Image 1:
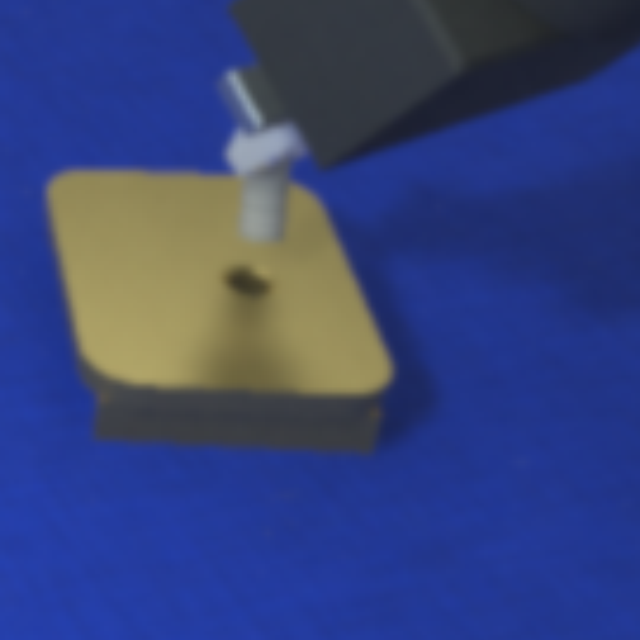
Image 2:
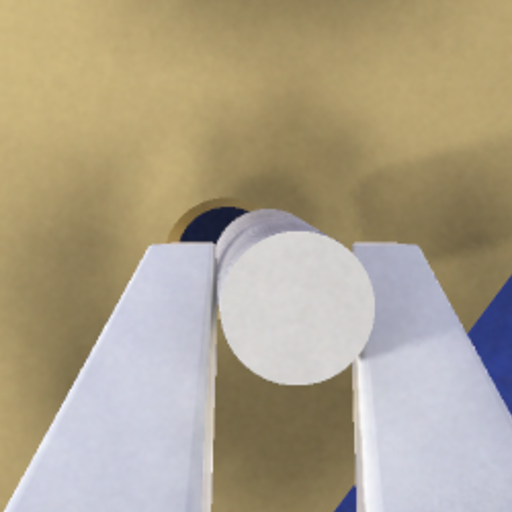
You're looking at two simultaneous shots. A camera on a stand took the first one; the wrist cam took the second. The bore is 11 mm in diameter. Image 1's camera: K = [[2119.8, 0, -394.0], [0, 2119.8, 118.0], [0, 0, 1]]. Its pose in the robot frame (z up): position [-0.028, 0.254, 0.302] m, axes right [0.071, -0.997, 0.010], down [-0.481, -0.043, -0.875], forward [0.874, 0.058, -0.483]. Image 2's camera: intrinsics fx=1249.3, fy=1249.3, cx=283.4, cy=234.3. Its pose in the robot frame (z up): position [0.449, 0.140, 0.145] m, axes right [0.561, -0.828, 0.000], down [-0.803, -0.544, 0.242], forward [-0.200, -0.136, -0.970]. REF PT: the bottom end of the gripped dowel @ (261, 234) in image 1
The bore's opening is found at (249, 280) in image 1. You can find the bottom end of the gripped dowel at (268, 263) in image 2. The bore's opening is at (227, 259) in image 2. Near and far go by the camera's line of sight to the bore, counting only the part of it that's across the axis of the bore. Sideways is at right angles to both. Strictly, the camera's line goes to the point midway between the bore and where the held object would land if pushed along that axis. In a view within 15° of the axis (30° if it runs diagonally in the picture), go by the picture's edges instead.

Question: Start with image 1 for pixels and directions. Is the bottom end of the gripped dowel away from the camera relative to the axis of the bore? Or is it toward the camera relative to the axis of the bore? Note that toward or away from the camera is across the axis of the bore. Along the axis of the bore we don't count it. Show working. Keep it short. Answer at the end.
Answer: Image 1: leading end at (261, 234), bore at (249, 280)
Image 2: leading end at (268, 263), bore at (227, 259)
Let g be the gap along the axis, d the offset away from image 1's camera, and s the offset to the right in image 1
s ≈ 0.9 mm
In image 1 it looks 11.5 mm out along the axis: 0.85 g + 0.52 d = 11.5
In image 2 it looks -0.3 mm out along the axis: 0.26 g - 0.73 d + 0.63 s = -0.3
Solving: g = 10.5 mm, d = 4.9 mm
Final answer: Away

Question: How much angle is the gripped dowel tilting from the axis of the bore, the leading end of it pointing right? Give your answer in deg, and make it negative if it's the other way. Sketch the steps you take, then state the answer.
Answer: Leading end at (261, 234)
10 mm back along its center line: (264, 196)
If it were straight, that would be at (268, 199)
The difference has a component of 4.0 px left
At about 4.32 px/mm, that's 4.0 / 4.32 = 0.9 mm
Its rear end leans asin(0.9 / 10) = 5° that way, so its leading end points right
Final answer: +5

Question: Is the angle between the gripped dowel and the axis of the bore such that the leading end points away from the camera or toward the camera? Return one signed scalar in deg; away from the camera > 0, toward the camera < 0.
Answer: -10
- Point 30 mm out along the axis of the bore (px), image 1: (268, 174)
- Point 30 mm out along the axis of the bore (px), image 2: (211, 354)
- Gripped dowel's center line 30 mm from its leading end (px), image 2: (291, 298)
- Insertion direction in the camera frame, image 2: [0.00, -0.24, 0.97]
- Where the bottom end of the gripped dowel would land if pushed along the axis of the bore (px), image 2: (269, 237)
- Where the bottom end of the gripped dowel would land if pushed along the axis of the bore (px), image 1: (255, 270)
